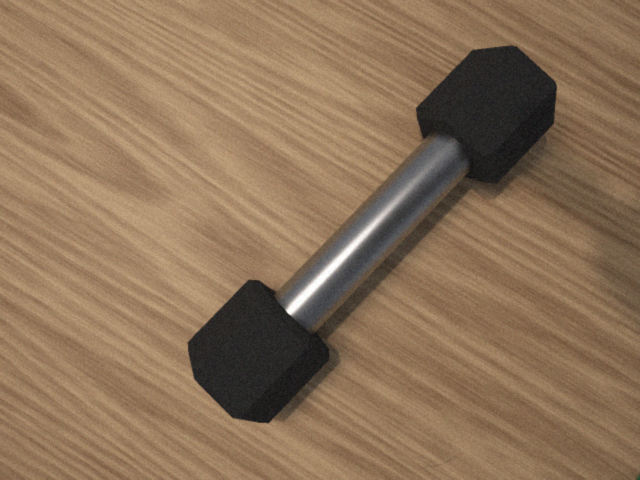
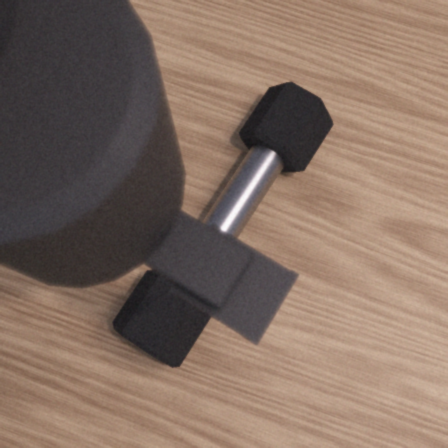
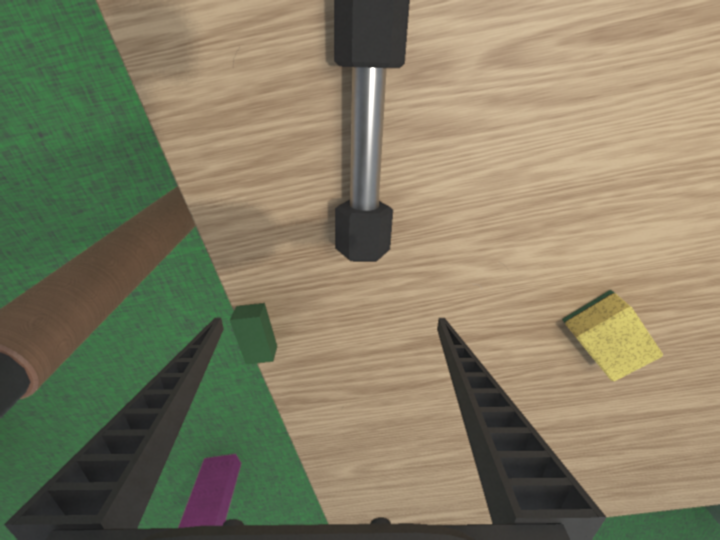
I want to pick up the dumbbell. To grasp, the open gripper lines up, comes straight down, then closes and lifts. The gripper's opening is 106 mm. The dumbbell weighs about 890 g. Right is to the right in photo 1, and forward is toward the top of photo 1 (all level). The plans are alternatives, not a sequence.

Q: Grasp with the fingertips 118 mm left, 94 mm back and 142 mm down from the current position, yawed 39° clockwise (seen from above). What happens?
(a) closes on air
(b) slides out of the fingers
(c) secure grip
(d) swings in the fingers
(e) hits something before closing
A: b

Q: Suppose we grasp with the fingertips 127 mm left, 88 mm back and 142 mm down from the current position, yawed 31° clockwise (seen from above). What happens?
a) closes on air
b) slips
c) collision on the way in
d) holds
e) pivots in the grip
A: b

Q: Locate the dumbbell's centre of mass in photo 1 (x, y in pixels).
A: (373, 231)

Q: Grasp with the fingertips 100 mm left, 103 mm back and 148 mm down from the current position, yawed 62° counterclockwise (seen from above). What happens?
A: It slips out as the fingers close.

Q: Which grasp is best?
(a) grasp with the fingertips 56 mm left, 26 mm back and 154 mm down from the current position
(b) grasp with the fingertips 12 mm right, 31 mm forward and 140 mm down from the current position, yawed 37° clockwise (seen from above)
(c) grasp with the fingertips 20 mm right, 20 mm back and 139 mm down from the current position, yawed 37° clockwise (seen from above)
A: (a)
